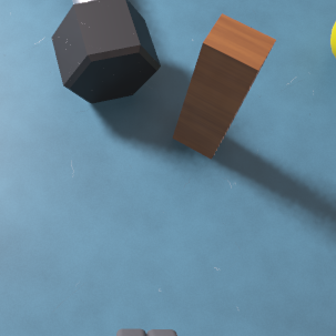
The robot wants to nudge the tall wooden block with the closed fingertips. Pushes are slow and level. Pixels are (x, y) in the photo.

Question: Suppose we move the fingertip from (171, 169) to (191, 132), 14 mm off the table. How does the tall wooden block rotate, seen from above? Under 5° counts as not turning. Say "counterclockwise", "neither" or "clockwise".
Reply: clockwise
